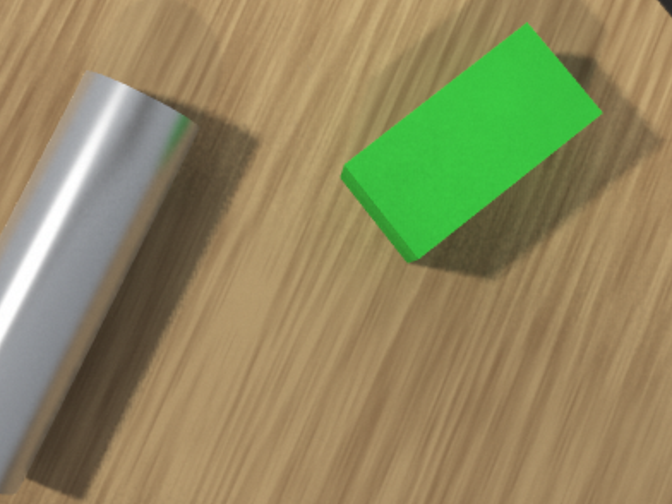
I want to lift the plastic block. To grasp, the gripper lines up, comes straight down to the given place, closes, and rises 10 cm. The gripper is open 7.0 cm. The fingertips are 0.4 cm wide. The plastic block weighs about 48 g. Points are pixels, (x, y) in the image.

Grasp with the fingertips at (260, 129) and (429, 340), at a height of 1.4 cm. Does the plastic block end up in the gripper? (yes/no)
no
